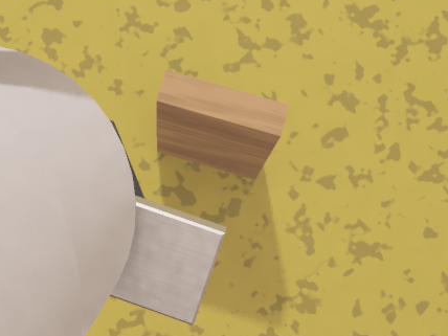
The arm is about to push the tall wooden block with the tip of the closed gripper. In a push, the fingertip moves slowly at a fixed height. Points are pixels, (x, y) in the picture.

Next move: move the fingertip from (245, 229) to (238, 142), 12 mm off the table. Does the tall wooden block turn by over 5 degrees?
Yes.

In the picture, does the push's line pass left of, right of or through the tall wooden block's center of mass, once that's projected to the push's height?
Right of it

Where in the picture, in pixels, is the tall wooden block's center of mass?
(215, 130)
